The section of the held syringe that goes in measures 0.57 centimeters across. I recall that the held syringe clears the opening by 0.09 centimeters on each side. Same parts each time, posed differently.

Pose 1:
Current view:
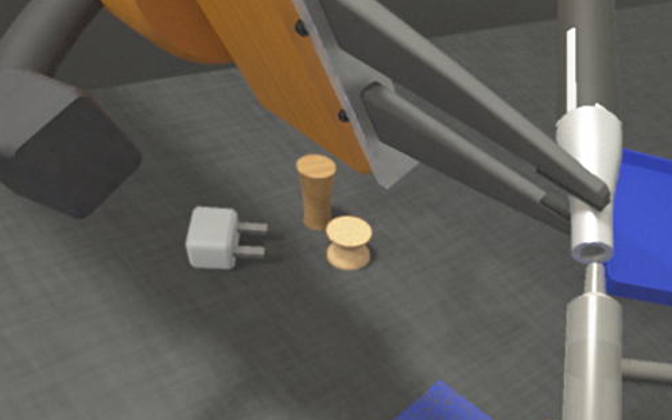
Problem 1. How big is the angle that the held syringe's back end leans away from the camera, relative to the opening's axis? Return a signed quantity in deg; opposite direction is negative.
3

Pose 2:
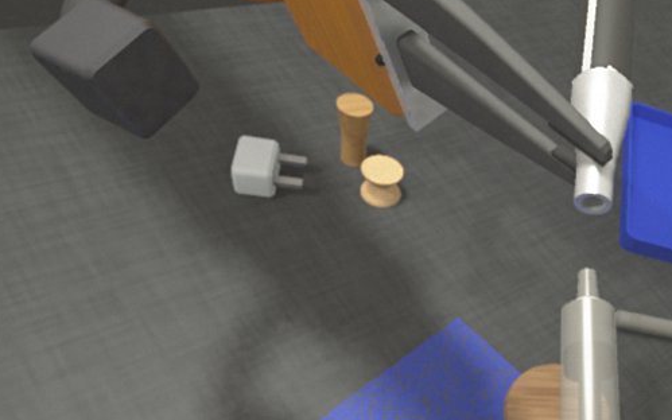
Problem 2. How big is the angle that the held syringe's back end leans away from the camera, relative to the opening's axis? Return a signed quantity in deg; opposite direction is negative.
-4

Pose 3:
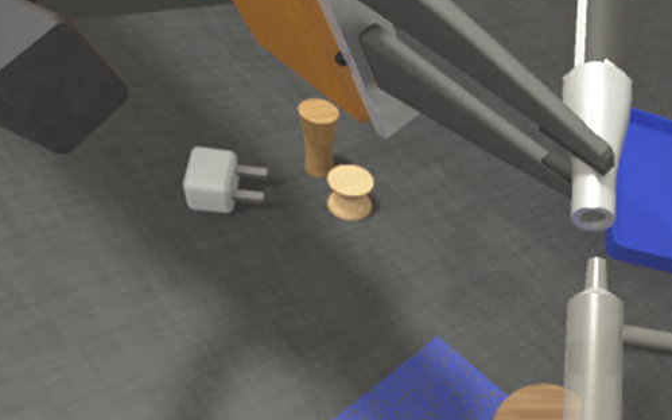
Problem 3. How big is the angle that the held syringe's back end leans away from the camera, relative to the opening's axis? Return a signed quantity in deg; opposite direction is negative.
4

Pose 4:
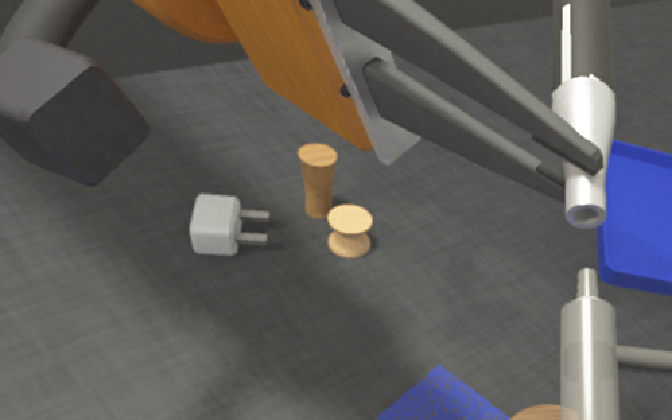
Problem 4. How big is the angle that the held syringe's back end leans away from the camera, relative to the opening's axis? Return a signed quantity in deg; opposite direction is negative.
0

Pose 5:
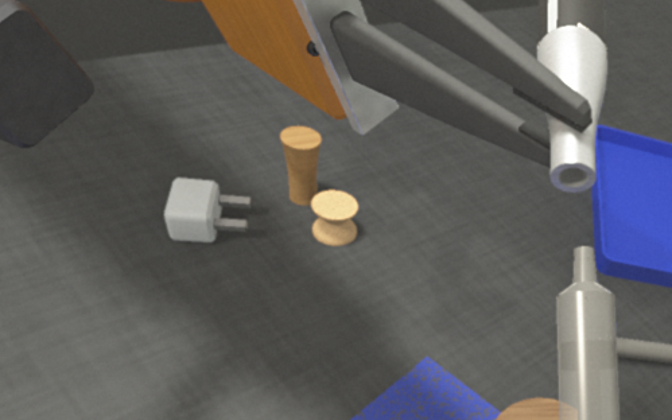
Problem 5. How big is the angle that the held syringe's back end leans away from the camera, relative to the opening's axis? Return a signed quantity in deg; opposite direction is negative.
19
